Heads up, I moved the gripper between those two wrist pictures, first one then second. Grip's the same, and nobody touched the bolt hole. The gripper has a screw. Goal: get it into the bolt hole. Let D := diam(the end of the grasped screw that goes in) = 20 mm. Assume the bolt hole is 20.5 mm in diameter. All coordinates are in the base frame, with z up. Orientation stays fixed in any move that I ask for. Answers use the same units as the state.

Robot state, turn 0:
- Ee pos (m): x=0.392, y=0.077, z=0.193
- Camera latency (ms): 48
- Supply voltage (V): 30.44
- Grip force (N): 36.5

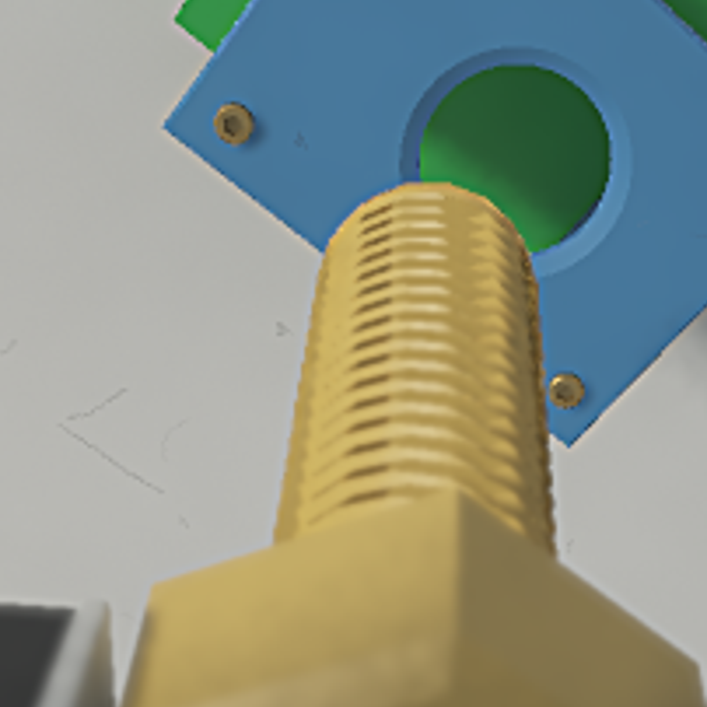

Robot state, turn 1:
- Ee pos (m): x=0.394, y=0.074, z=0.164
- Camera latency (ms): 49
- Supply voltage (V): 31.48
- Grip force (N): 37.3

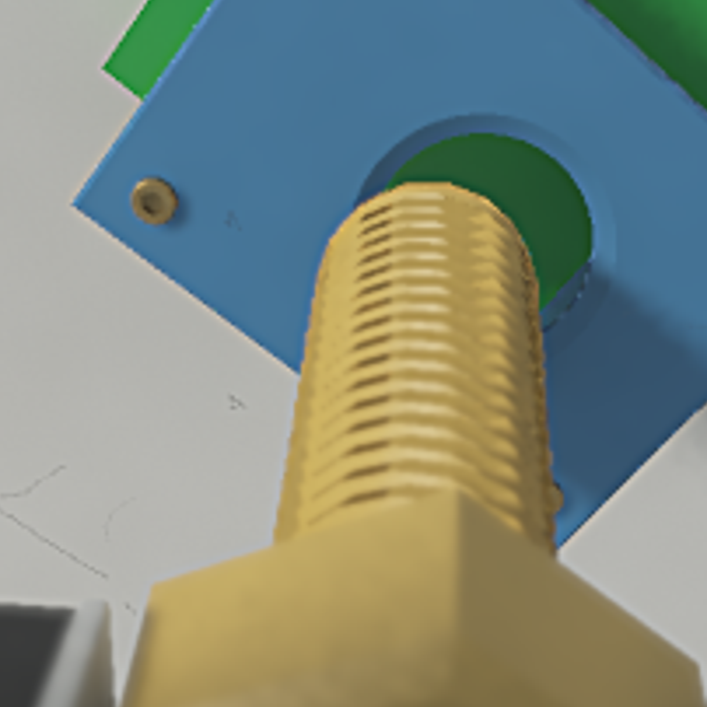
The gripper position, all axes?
x=0.394, y=0.074, z=0.164

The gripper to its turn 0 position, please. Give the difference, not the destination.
x=-0.002, y=0.003, z=0.029

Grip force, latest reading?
37.3 N
